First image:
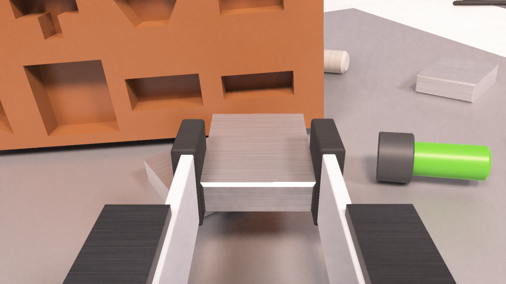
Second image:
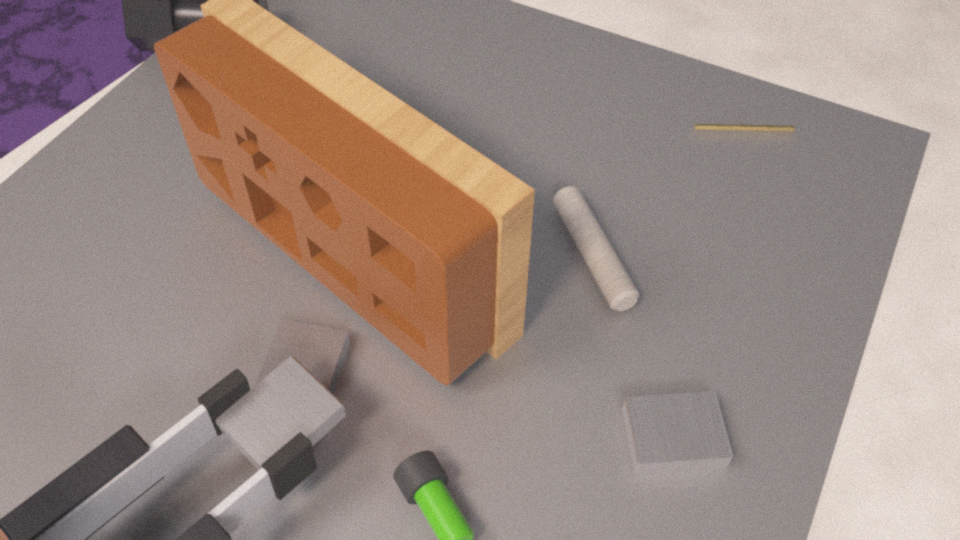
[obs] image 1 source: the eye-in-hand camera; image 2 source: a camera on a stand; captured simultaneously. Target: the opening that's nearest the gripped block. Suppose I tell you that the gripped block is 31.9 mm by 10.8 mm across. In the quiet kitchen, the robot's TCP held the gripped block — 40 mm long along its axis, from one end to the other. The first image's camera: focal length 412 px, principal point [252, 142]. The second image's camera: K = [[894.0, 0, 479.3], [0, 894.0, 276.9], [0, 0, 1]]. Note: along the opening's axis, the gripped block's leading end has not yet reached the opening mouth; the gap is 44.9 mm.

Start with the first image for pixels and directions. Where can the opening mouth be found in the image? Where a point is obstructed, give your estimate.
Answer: [257, 85]
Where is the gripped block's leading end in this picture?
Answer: [257, 125]
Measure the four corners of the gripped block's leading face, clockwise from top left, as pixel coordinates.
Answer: [215, 114], [300, 114], [298, 135], [217, 136]
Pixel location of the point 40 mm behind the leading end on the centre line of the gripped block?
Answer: [258, 198]
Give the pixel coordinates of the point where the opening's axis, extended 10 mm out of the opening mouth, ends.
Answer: [258, 93]
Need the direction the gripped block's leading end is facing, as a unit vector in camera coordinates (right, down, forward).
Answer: [0.01, -0.55, 0.84]
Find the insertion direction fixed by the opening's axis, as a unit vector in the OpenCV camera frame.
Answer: [0.01, -0.47, 0.88]
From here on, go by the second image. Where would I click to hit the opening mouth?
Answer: [399, 321]
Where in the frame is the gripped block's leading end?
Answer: [319, 384]
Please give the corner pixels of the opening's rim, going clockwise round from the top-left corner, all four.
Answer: [372, 292], [424, 335], [426, 350], [374, 308]
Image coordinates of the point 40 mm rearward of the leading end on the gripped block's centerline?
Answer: [243, 451]
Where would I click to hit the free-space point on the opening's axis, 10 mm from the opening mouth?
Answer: [382, 335]
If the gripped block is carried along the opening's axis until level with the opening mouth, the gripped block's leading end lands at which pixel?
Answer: [398, 319]
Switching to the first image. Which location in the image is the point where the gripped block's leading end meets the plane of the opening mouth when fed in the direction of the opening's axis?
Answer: [257, 83]
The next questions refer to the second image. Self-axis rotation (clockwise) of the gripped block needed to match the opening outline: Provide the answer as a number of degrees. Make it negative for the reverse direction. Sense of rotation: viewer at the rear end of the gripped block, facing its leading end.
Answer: -4
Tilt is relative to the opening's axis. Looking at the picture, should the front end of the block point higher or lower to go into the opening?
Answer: lower
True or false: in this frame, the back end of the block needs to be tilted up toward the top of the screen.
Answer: True
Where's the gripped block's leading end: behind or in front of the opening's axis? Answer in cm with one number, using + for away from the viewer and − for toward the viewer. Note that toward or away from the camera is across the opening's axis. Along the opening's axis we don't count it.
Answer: -0.1
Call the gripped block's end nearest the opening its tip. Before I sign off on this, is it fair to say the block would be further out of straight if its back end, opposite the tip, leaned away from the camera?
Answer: Yes
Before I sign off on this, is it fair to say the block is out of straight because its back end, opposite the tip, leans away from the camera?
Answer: Yes
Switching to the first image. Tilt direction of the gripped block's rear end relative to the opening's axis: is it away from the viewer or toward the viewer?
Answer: away
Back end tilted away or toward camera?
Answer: away
